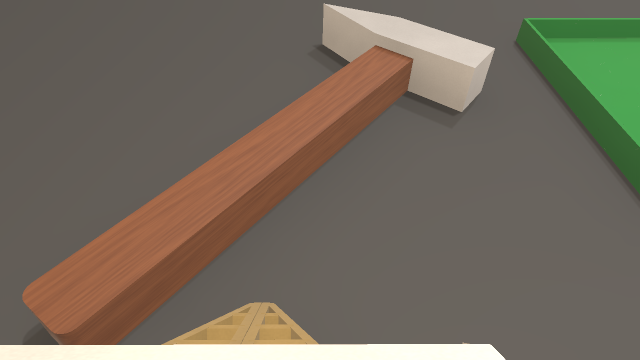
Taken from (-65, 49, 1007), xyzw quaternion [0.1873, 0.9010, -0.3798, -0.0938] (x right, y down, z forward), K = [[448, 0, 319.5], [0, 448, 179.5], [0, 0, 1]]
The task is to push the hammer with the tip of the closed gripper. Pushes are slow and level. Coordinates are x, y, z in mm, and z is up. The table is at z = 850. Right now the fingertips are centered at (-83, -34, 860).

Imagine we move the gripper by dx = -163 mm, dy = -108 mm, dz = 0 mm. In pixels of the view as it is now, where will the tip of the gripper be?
(452, 76)

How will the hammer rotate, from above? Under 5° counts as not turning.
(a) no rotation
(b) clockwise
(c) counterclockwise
c
